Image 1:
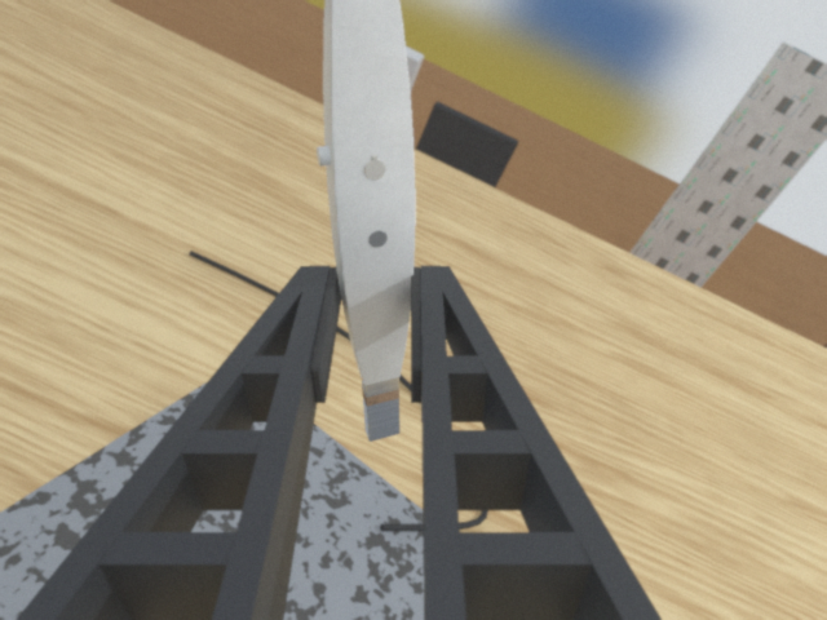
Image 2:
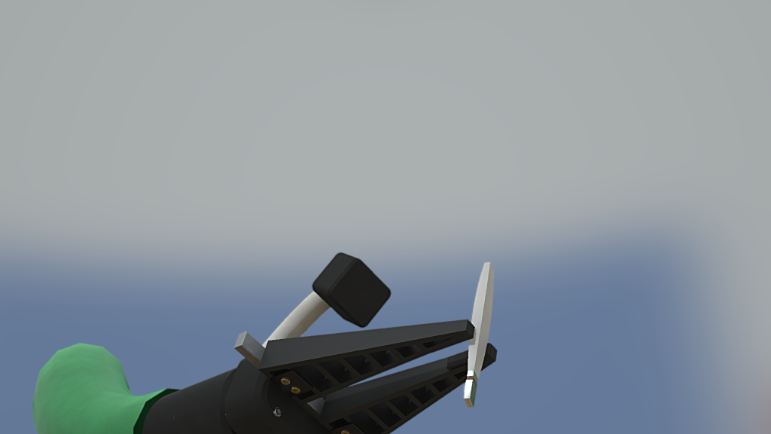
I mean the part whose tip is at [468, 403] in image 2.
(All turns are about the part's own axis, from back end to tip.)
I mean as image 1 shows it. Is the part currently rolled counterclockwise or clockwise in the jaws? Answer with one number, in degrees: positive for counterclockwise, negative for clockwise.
19

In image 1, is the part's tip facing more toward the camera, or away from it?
away

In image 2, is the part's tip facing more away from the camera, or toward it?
toward

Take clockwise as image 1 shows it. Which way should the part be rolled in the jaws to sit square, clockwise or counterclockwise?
clockwise
